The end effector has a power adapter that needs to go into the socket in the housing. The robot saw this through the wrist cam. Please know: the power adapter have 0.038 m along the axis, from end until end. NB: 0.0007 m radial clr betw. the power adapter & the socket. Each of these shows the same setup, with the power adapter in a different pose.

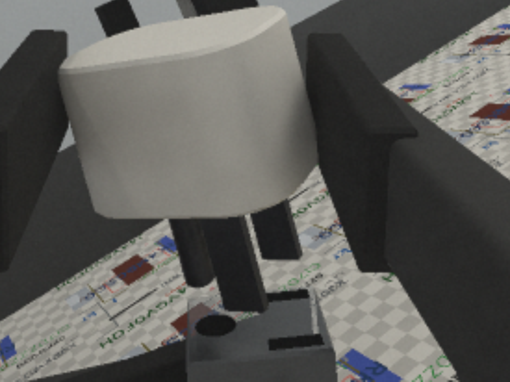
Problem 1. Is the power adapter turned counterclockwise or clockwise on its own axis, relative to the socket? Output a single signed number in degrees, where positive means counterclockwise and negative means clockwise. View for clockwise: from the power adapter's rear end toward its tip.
-30.4
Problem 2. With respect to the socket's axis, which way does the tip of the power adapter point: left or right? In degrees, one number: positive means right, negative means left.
9.8
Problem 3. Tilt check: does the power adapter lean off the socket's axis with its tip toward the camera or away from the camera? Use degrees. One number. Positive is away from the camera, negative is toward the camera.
2.0
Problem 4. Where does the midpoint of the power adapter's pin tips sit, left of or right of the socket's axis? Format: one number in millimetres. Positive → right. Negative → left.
-2
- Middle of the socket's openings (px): [255, 321]
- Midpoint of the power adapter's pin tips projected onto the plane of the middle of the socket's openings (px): [238, 322]
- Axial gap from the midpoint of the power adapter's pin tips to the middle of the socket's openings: 6 mm

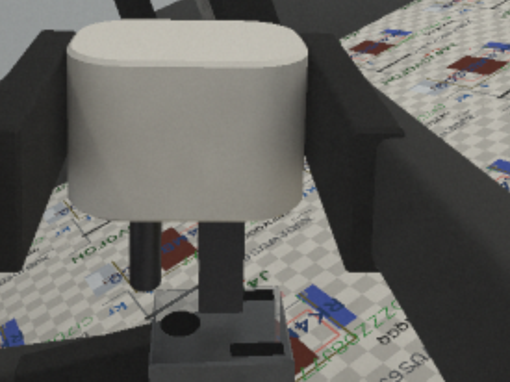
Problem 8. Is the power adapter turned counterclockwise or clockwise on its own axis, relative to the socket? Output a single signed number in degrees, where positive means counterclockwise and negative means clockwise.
0.0
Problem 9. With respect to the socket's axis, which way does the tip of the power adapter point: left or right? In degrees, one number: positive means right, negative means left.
-2.0
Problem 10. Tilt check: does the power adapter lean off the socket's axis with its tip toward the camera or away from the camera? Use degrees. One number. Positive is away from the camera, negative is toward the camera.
-0.3
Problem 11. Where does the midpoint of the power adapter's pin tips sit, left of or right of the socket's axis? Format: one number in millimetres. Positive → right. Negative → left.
-5
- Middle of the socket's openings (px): [219, 321]
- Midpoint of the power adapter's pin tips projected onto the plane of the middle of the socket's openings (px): [185, 322]
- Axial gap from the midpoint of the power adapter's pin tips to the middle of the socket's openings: 6 mm

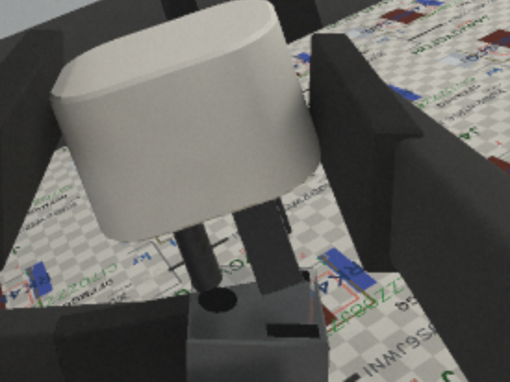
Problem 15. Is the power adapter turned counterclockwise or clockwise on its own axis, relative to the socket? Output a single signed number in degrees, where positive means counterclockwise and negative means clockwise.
2.7
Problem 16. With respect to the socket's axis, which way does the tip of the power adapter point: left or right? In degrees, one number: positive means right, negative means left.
19.8
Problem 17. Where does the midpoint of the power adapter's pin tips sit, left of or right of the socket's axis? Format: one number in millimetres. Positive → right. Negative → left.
-2
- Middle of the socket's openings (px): [255, 300]
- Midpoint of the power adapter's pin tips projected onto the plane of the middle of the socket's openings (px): [244, 303]
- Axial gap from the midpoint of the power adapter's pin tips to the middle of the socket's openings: 5 mm

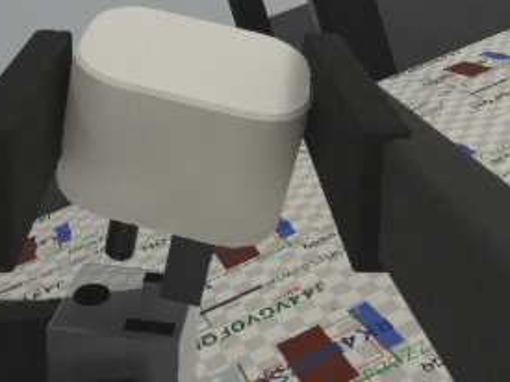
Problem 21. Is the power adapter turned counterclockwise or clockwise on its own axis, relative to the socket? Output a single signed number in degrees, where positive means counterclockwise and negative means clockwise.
2.2
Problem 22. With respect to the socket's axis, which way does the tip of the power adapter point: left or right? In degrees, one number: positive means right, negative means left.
-8.6
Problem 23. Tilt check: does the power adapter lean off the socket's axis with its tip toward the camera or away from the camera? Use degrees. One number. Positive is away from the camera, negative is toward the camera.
14.3
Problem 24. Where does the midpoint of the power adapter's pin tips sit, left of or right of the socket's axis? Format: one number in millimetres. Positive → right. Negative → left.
4
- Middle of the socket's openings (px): [127, 298]
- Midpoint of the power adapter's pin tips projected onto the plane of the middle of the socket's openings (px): [154, 301]
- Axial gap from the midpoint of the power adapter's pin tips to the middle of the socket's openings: 7 mm

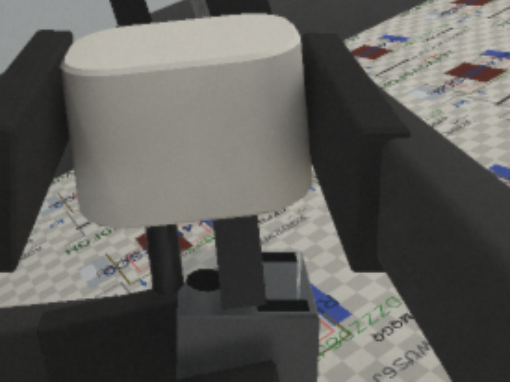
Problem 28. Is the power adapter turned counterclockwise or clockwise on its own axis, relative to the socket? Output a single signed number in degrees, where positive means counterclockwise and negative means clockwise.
0.0
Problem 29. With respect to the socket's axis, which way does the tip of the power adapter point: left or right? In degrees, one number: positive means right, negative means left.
6.8
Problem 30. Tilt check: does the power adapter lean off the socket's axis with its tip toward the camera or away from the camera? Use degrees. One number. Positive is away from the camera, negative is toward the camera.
0.7
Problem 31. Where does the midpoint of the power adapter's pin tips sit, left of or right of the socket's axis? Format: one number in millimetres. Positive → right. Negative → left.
-6
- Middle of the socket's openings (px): [244, 279]
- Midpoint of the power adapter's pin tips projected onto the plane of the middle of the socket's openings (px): [207, 289]
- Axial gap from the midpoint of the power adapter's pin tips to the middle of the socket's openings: 1 mm

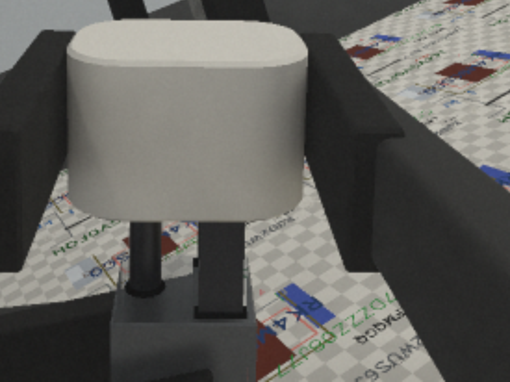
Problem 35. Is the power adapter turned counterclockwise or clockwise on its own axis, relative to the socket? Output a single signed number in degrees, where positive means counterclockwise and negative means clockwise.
0.0
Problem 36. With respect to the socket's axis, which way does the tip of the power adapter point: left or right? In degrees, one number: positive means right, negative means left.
0.0
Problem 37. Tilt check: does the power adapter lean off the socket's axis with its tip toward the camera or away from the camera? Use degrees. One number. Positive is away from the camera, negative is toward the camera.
0.0
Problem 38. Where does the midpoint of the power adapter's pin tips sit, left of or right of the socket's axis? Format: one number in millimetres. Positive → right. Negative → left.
0
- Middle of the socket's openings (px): [184, 285]
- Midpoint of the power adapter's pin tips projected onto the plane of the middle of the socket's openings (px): [184, 285]
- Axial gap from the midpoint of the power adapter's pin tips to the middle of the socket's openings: 0 mm

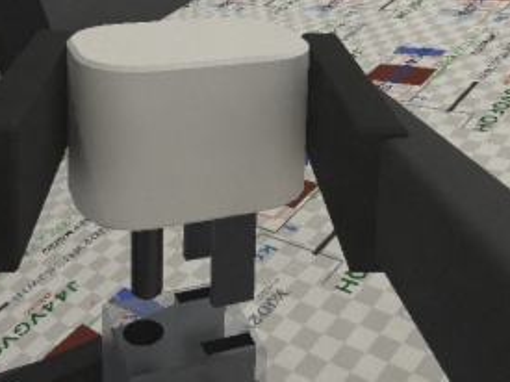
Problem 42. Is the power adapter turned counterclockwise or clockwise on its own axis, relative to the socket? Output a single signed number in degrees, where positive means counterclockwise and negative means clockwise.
0.0
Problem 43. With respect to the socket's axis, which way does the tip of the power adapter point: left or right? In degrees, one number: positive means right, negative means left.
-0.1
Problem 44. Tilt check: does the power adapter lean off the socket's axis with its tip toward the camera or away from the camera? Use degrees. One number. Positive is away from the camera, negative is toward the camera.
-0.1
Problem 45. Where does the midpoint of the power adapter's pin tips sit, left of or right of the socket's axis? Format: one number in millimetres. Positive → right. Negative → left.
0
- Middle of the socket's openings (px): [181, 324]
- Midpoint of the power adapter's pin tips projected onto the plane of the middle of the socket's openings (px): [184, 324]
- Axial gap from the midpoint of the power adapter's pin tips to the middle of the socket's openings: 6 mm

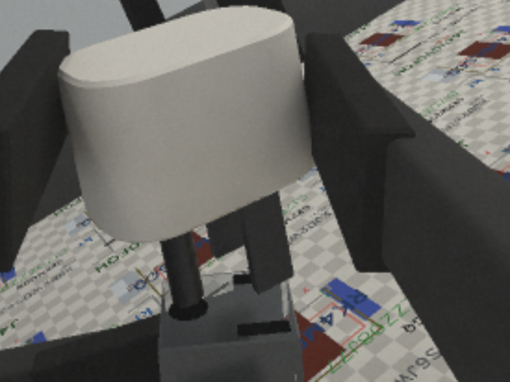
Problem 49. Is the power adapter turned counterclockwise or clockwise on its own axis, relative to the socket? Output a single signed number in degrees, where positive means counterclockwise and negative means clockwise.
26.9
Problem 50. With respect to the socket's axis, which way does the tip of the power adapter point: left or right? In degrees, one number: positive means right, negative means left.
5.9
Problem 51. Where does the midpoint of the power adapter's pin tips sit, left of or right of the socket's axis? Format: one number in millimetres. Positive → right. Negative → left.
0
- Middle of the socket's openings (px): [226, 304]
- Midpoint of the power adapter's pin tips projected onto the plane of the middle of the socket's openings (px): [225, 313]
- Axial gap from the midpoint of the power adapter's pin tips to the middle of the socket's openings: 5 mm
